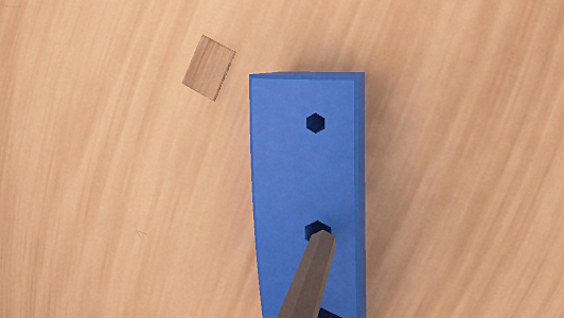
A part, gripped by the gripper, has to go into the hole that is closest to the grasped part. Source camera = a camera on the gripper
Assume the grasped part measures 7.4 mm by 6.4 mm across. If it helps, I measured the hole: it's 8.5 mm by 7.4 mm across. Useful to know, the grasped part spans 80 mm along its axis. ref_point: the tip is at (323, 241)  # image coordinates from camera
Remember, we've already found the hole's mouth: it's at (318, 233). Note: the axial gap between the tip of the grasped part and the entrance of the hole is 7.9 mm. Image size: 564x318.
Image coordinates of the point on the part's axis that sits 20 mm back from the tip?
(312, 274)

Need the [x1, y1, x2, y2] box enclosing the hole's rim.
[305, 221, 330, 246]

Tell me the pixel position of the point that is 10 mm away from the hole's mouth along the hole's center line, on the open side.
(312, 247)

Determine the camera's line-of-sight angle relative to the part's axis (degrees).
25

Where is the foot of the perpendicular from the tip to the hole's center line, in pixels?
(313, 244)

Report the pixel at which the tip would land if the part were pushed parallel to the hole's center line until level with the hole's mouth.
(327, 231)

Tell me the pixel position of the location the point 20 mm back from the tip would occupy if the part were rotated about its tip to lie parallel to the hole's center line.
(312, 274)

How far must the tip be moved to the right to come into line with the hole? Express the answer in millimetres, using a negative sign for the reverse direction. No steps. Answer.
-2

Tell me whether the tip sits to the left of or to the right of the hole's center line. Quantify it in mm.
2 mm right

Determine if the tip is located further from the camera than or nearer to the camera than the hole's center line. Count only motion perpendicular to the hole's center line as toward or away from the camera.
Nearer

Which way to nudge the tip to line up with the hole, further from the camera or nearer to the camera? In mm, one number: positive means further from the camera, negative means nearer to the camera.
2
